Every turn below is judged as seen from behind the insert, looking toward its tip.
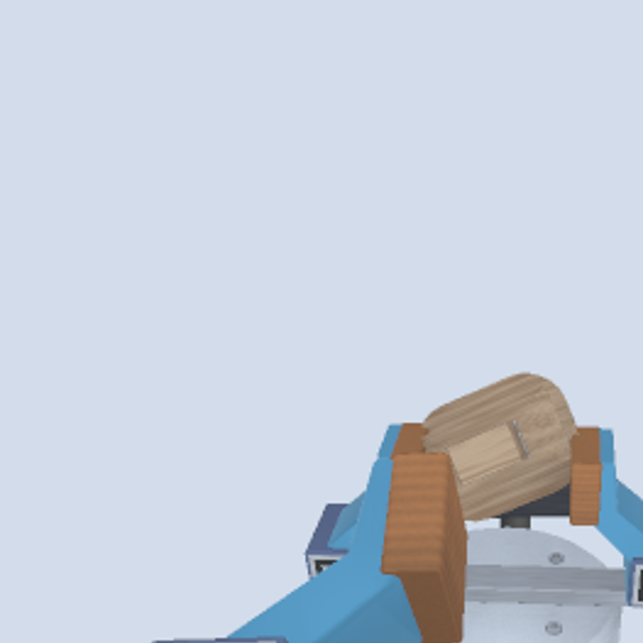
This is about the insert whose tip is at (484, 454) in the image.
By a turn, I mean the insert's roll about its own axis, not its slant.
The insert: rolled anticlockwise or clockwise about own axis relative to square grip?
clockwise
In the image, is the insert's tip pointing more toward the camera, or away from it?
toward
